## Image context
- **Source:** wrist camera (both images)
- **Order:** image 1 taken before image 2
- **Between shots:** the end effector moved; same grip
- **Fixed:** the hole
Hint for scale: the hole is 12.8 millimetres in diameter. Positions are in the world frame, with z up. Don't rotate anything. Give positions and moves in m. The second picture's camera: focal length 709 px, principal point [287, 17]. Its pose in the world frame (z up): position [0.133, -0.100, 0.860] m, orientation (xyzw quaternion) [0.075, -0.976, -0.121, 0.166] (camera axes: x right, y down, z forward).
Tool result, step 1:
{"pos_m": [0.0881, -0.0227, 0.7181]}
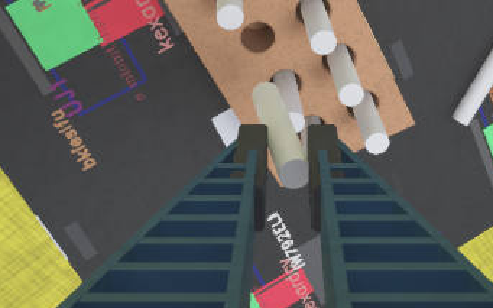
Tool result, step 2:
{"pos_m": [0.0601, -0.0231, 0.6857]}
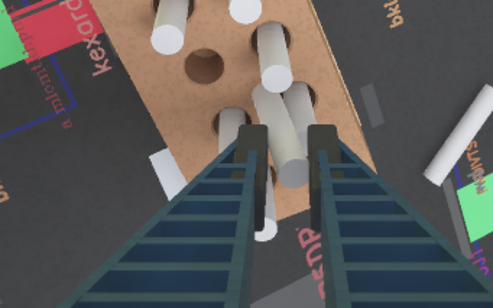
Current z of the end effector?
0.6857 m
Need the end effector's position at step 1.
[0.0881, -0.0227, 0.7181]
